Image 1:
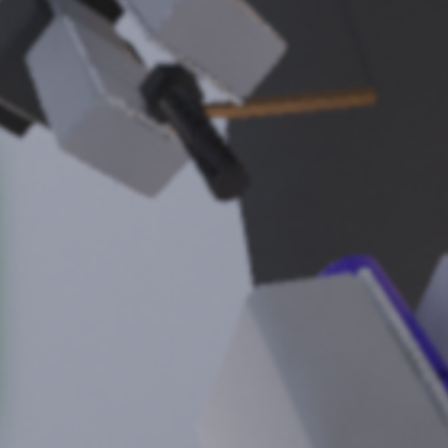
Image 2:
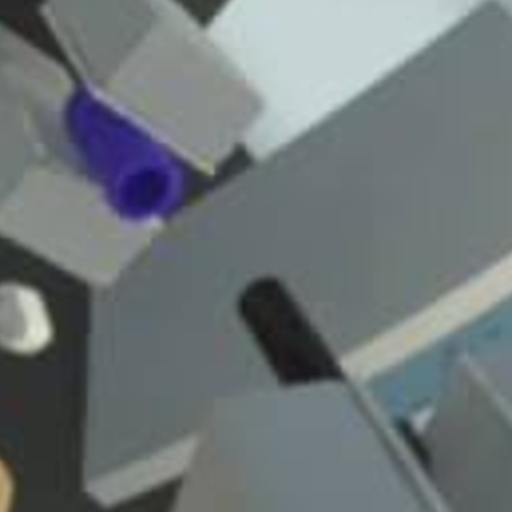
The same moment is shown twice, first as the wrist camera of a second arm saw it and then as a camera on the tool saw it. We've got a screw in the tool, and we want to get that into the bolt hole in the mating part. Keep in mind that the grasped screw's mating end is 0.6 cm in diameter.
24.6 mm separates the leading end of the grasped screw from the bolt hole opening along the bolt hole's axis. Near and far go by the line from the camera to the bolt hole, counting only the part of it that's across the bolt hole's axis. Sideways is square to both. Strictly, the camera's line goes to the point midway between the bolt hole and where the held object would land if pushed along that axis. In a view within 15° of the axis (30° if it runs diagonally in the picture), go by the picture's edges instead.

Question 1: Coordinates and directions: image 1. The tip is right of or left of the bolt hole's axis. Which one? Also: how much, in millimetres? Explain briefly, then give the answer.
Tip at (231, 186), bolt hole at (340, 285)
Gap along the axis ≈ 24.6 mm
Pushed straight in, it lands at (305, 311)
Its miss has a component of 43.3 px left
Scale that way ≈ 8.78 px/mm
Offset = 43.3 / 8.78 = 4.9 mm
So: left, 4.9 mm

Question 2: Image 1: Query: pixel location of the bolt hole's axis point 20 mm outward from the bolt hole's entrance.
(273, 184)

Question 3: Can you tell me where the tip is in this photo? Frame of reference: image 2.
(260, 297)

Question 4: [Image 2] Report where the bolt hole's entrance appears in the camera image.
(144, 190)

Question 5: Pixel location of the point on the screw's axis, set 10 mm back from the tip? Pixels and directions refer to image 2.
(299, 358)

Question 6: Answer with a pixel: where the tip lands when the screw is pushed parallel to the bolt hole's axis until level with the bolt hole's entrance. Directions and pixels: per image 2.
(180, 180)

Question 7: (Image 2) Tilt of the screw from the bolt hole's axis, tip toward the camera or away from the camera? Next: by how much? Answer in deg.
0°
